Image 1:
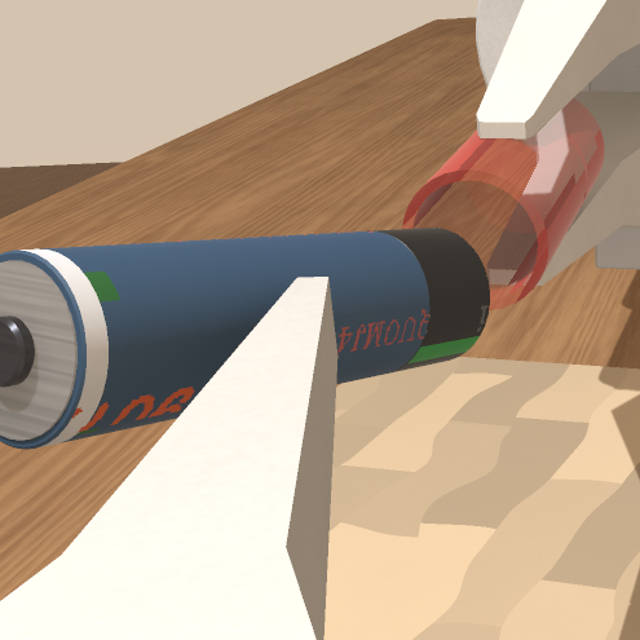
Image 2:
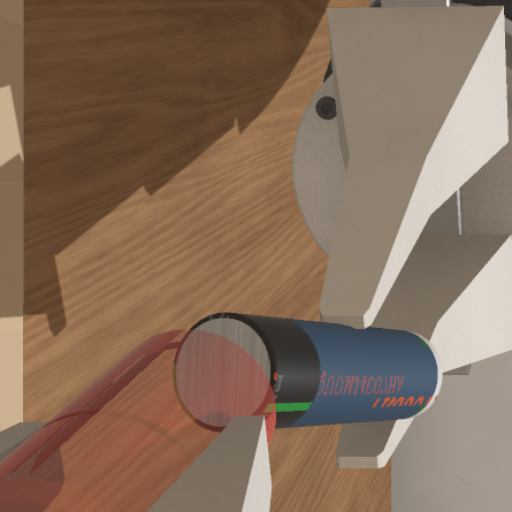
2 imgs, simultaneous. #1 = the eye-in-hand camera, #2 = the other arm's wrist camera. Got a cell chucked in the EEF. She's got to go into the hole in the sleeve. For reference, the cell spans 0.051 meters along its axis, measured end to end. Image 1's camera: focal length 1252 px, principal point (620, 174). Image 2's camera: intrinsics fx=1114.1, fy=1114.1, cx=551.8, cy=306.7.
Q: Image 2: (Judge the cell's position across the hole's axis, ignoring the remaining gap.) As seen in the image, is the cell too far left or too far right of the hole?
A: Too far left
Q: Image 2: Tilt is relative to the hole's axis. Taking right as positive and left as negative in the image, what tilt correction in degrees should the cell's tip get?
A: 17.6°
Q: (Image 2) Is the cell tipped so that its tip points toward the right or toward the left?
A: Its tip points toward the left.
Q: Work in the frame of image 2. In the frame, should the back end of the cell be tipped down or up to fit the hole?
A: up
